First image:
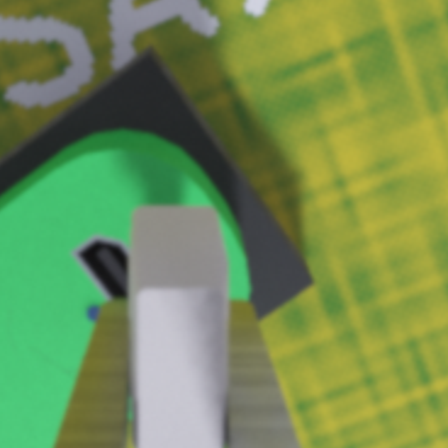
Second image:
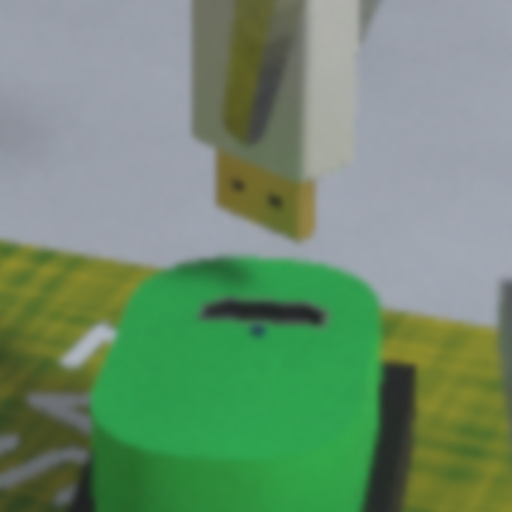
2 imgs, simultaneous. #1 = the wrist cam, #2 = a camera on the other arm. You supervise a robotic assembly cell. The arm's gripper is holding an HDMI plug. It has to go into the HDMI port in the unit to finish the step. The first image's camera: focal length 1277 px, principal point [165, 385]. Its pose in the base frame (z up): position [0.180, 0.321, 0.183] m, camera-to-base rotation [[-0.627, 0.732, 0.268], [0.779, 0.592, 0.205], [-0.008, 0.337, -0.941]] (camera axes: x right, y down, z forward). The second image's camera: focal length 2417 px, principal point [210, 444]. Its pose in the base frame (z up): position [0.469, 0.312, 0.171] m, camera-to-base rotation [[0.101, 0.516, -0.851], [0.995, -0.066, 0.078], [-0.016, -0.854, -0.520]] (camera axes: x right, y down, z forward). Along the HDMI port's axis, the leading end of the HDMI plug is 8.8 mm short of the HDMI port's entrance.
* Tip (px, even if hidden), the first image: [172, 271]
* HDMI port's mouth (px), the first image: [128, 288]
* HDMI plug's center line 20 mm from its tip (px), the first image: [176, 325]
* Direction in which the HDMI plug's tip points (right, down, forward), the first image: [-0.01, -0.35, 0.94]
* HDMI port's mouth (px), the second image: [264, 311]
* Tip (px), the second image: [269, 220]
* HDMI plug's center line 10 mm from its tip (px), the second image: [270, 143]
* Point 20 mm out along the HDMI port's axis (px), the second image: [263, 158]
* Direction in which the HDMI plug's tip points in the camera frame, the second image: [-0.01, 0.86, 0.51]
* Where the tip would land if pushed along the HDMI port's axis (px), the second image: [269, 285]
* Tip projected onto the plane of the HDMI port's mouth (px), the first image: [173, 253]

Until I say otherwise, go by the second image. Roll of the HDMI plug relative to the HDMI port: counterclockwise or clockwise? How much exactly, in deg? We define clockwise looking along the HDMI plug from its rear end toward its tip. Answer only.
36.0° clockwise

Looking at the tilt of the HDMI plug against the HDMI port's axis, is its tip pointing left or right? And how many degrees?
1.3° left

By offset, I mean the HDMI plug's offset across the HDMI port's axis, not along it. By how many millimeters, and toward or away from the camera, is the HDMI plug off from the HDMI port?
7 mm away from the camera.

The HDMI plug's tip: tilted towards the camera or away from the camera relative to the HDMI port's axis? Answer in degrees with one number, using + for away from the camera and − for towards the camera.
-0.4
